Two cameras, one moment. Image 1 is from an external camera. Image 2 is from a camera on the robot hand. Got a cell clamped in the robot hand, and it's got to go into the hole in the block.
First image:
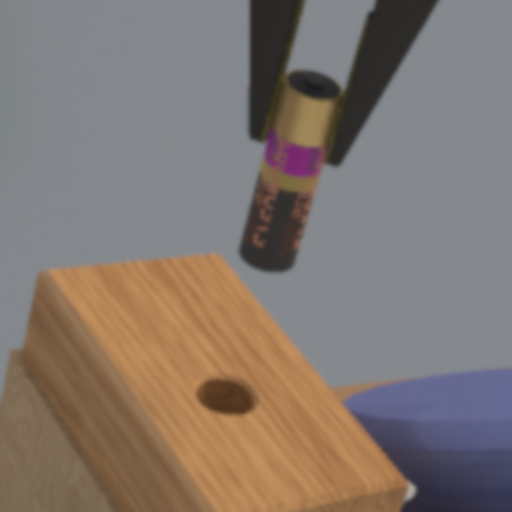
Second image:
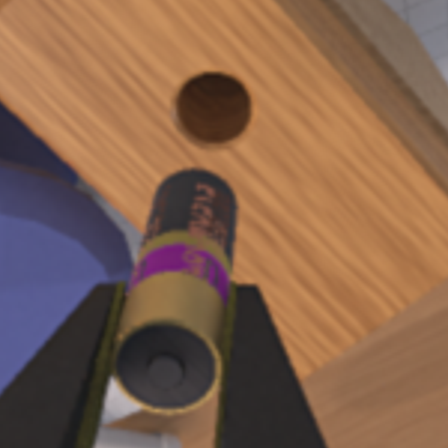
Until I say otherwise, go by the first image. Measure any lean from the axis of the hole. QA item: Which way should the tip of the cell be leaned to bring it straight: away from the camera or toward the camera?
The tip should be leaned 3° toward the camera.
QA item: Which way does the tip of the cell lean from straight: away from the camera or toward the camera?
The tip leans 3° away from the camera.
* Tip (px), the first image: (266, 256)
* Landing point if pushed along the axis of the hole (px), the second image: (212, 108)
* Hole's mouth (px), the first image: (226, 394)
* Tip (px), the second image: (195, 206)
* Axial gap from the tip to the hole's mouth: 44 mm
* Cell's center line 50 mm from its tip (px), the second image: (166, 368)
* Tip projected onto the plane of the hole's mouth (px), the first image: (227, 395)
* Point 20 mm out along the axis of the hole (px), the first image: (243, 333)
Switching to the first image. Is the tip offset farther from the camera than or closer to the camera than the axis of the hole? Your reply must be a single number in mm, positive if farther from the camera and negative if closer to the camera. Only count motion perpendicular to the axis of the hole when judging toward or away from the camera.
0
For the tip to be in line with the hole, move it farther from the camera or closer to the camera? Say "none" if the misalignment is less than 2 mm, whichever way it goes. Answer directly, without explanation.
none
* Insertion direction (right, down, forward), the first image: [-0.31, 0.82, 0.48]
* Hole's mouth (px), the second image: (213, 110)
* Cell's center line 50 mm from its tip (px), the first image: (314, 83)
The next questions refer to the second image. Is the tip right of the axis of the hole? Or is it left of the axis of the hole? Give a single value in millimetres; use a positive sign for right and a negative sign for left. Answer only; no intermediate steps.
0
